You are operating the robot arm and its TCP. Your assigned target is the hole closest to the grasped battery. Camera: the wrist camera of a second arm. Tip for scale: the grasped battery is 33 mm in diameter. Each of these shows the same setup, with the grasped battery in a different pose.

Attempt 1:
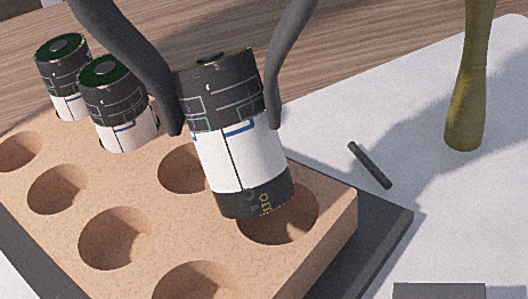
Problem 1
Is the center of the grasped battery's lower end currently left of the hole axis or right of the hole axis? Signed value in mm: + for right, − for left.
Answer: -7

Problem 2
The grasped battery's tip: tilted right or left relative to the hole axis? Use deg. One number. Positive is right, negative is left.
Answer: 6

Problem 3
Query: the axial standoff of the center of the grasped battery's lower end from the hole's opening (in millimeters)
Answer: 8 mm

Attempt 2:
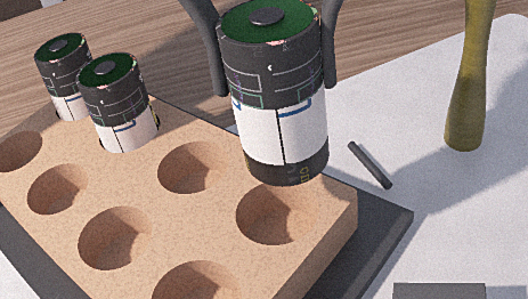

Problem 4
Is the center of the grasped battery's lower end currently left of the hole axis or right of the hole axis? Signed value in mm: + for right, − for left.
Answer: 8

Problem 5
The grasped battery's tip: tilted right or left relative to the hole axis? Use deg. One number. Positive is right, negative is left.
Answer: 0

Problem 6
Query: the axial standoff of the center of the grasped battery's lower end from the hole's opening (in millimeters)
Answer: 27 mm

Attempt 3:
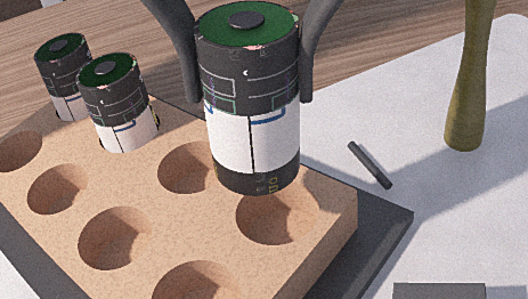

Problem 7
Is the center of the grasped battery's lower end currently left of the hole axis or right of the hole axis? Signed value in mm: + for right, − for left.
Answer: -4

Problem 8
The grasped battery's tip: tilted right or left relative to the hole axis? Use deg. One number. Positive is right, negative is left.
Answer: -5

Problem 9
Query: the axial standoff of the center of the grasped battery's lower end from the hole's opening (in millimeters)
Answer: 28 mm

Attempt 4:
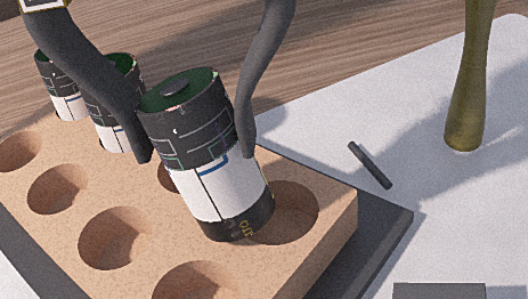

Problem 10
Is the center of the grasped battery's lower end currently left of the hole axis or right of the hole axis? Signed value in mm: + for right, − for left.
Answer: -16

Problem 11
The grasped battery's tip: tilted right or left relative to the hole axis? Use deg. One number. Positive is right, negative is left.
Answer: 10

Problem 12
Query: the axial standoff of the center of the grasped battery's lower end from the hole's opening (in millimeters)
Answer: 4 mm

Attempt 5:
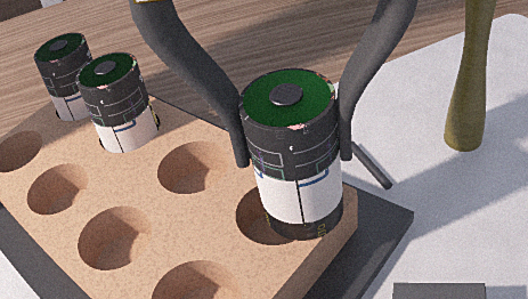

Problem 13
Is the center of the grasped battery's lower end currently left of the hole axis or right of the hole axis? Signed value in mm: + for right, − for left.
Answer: 12

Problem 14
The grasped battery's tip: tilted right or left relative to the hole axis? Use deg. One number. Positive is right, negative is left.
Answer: 1

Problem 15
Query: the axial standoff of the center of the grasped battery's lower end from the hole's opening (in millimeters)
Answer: 1 mm

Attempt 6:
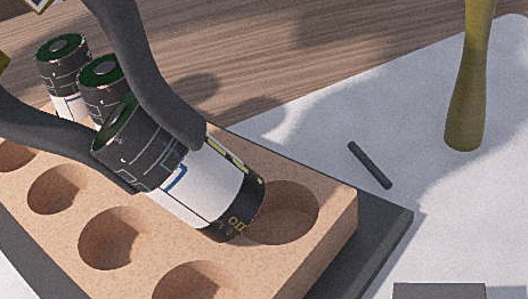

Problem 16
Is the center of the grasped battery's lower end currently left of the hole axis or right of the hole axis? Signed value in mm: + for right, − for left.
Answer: -16

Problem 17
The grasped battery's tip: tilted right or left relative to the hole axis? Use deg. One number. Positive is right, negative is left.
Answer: 33

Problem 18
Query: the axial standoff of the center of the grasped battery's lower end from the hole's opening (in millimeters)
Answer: 10 mm
